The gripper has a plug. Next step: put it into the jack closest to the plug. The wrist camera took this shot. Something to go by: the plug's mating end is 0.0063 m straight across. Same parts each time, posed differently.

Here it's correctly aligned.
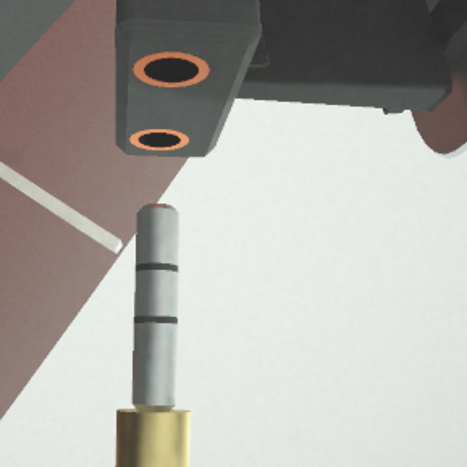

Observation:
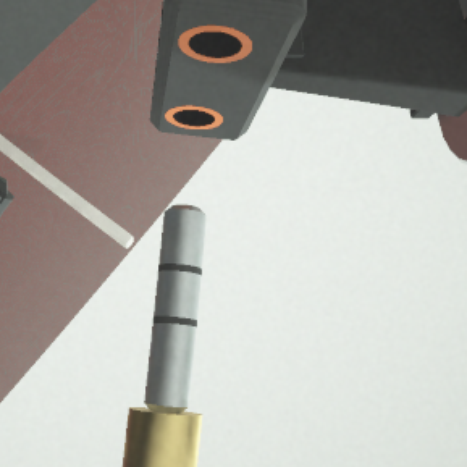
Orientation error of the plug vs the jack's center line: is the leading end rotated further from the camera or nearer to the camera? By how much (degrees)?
0°
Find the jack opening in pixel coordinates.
(193, 118)

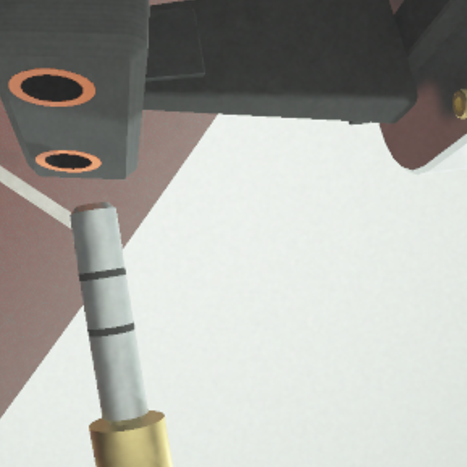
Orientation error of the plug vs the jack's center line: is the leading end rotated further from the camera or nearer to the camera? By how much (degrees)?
Nearer, 9°
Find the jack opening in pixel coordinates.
(68, 161)

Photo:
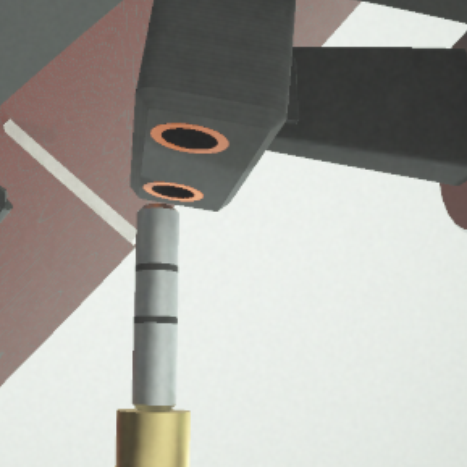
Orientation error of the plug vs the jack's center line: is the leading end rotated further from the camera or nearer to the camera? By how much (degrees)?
Further, 1°
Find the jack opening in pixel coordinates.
(173, 191)

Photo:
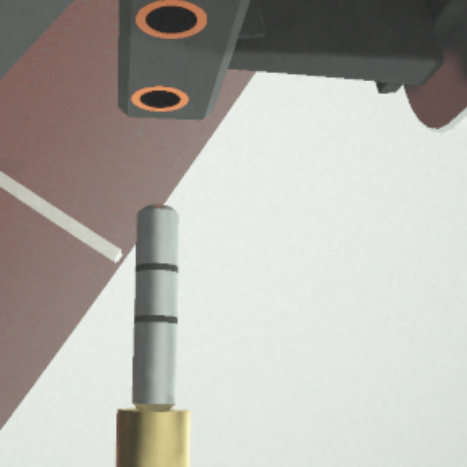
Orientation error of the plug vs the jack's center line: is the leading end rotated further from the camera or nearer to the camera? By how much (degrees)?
0°
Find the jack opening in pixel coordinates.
(159, 99)

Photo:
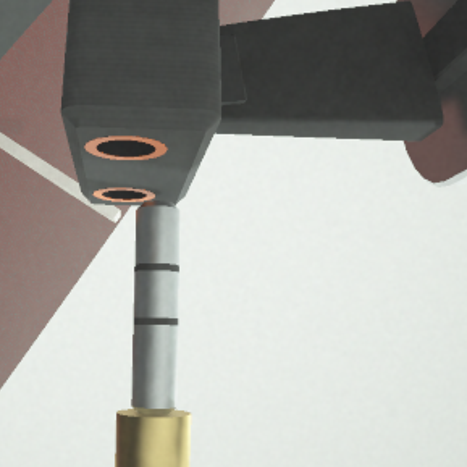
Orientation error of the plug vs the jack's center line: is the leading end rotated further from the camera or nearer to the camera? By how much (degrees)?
0°
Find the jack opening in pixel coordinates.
(124, 194)

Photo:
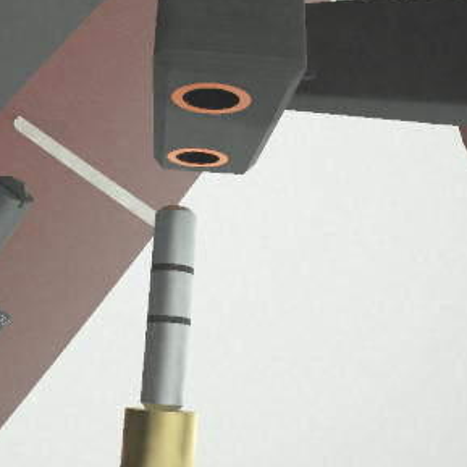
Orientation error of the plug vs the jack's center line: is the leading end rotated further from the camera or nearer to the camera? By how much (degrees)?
Further, 4°
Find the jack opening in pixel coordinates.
(197, 157)

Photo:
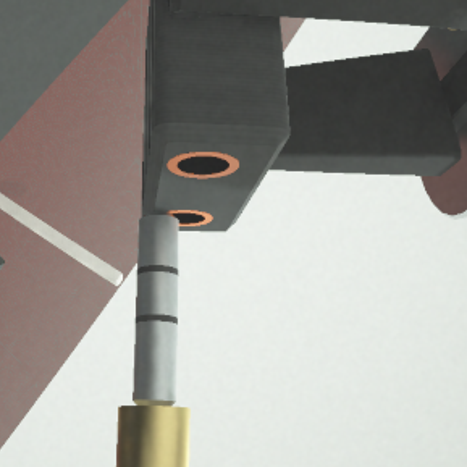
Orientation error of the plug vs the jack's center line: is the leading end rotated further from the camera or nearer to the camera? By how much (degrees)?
Further, 4°
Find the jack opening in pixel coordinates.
(184, 218)
